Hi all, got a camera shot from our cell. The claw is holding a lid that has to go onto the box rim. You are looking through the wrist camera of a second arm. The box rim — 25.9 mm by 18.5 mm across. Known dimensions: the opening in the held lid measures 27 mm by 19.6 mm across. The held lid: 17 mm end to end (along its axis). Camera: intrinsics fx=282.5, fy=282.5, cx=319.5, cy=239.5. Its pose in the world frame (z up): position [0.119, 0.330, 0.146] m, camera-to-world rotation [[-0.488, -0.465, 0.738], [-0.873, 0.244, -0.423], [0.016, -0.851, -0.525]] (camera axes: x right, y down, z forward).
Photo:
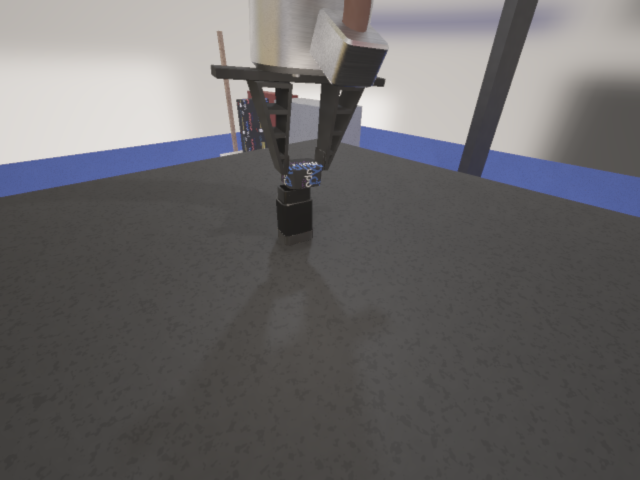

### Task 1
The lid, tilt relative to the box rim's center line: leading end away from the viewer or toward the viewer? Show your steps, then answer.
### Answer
If it were straight, the lid would be seen about 70° from end-on
It's seen about 66° from end-on
Its rear end leans 70 - 66 = 4° toward the viewer, so its leading end points away from the viewer
So: Away
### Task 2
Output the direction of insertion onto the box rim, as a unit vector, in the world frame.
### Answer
[0.00, 0.00, -1.00]
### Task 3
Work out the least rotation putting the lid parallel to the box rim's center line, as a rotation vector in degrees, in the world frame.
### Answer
[-3, 6, 0]
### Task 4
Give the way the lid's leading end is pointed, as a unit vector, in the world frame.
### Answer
[0.10, 0.05, -0.99]
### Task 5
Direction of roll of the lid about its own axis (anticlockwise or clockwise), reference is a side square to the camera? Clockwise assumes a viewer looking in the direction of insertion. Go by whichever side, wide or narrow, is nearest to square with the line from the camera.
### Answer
Anticlockwise
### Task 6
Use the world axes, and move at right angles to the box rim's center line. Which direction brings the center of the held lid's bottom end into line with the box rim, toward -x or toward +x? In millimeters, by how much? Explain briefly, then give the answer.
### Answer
Move to the right ≈ -6.1 mm, along [-0.42, -0.91, 0.00]
Move away from the viewer ≈ 2.3 mm, along [0.91, -0.42, 0.00]
x: -6.1 × -0.42 + 2.3 × 0.91 = 4.7 mm
So: +x, 4.7 mm
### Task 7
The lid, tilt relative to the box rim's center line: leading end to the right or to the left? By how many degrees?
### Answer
Left, 5°
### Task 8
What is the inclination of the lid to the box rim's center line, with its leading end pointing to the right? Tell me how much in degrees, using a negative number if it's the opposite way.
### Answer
-5
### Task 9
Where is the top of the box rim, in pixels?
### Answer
x=293, y=186
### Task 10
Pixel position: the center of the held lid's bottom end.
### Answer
x=300, y=182
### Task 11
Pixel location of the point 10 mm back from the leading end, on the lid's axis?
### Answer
x=301, y=171
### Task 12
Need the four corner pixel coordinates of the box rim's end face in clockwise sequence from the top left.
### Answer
x=276, y=185, x=302, y=180, x=311, y=187, x=284, y=192
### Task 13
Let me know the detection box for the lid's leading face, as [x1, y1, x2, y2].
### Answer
[278, 175, 322, 190]
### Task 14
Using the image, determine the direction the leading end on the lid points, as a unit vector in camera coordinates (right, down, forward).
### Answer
[-0.11, 0.81, 0.58]
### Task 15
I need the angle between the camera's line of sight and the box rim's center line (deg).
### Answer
69°
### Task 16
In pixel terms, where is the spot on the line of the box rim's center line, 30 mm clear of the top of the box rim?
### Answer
x=292, y=152
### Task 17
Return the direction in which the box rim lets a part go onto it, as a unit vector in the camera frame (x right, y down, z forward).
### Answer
[-0.02, 0.85, 0.53]
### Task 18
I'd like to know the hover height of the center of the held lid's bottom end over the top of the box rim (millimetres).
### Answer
4.6 mm
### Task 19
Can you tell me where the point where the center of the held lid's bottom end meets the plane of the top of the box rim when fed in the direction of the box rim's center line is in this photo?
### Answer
x=300, y=187
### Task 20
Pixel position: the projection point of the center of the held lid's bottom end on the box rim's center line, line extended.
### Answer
x=293, y=181
